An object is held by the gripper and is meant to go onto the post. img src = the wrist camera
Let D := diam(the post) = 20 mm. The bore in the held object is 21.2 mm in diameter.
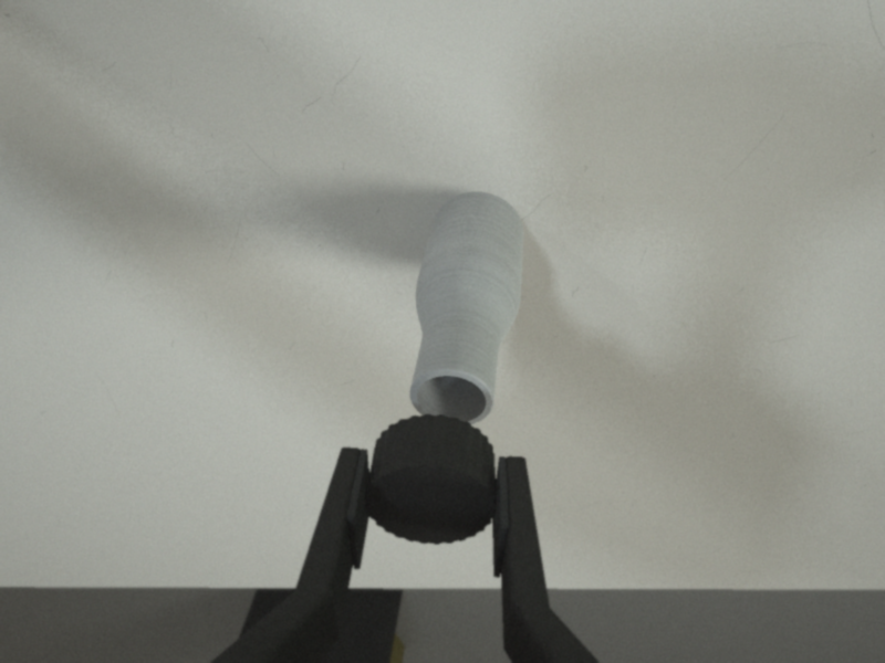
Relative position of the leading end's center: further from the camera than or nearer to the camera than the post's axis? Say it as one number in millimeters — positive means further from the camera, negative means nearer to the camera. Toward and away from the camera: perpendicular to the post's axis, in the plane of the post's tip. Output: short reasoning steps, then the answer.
Leading end at (434, 456), post at (451, 400)
Gap along the axis ≈ 16.1 mm
Pushed straight on, it lands at (443, 400)
Its miss has a component of 1.3 px further from the camera
Scale that way ≈ 2.83 px/mm
Offset = 1.3 / 2.83 = 0.5 mm
Answer: +0.5
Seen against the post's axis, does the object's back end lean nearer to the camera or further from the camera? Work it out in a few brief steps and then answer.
If it were straight, the object would be seen about 54° from end-on
It's seen about 50° from end-on
Its back end leans 54 - 50 = 4° nearer to the camera, so its leading end points further from the camera
Answer: nearer
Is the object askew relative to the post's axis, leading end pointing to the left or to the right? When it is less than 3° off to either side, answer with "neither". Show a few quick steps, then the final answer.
Leading end at (434, 456)
10 mm back along its center line: (431, 495)
If it were straight, that would be at (427, 496)
The difference has a component of 3.6 px to the right
At about 4.96 px/mm, that's 3.6 / 4.96 = 0.7 mm
Its back end leans asin(0.7 / 10) = 4° that way, so its leading end points to the left
Answer: left
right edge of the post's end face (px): (493, 407)
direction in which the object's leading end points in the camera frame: [0.05, -0.62, 0.78]
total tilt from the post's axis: 6°
